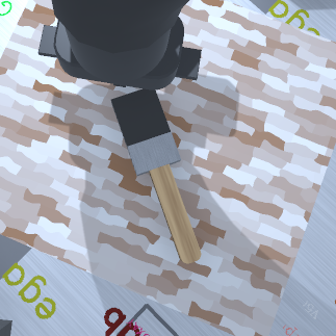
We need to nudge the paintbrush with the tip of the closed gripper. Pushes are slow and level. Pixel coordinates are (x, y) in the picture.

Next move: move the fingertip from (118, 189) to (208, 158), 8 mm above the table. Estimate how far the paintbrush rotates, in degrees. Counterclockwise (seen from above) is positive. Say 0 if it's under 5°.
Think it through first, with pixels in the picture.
In the picture, it goes mostly right.
The center of mass is at (156, 162).
The push's line passes below the center of mass.
Pushing right, below the center of mass, turns it counterclockwise.
Answer: 45
